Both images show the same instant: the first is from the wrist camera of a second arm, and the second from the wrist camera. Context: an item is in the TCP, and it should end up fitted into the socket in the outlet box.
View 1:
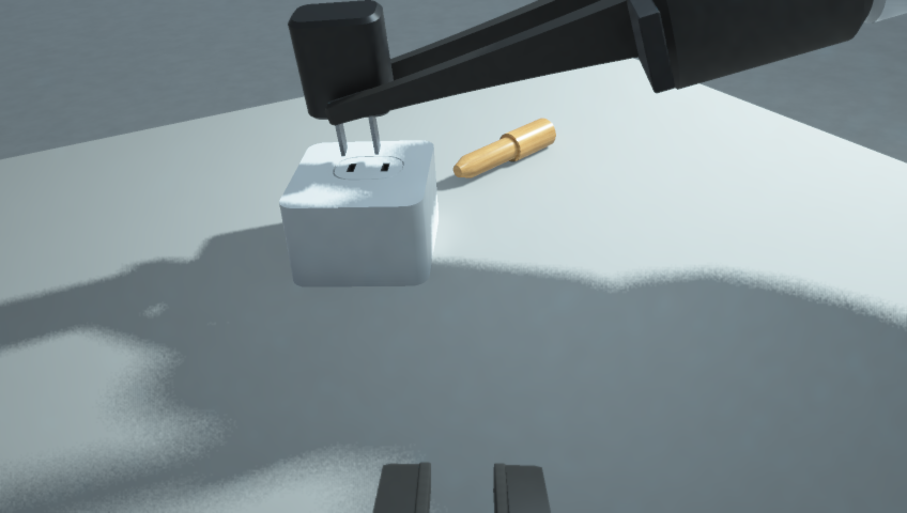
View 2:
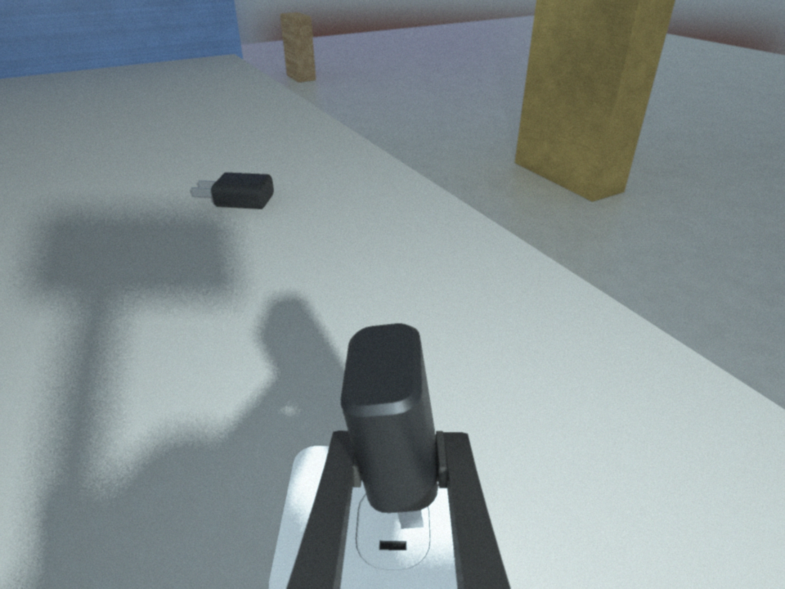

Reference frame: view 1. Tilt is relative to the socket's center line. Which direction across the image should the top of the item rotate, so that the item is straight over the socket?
Right
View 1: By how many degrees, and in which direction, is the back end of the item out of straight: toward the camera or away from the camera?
8.1°, toward the camera
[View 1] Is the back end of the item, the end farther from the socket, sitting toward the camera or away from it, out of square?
Toward the camera
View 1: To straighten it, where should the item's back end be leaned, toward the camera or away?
It should be leaned away from the camera.
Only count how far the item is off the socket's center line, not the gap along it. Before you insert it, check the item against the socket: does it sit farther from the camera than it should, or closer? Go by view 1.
Farther
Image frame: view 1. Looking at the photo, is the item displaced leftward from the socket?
Yes
